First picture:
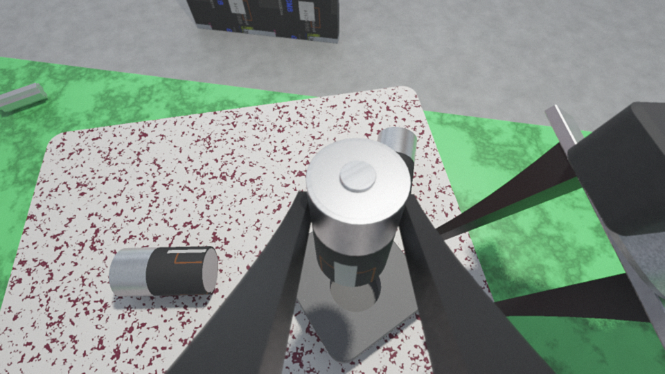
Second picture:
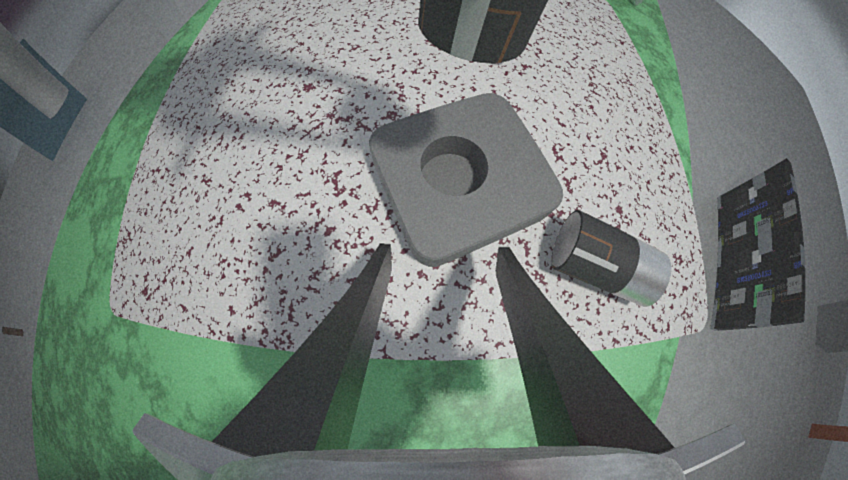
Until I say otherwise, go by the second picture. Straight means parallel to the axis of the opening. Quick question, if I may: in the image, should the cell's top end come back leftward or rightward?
It should come back 4° leftward.
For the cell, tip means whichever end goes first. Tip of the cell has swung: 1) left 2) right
1
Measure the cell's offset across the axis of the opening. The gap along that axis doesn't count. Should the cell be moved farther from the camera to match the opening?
No
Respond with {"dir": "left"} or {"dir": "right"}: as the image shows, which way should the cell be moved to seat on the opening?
{"dir": "right"}
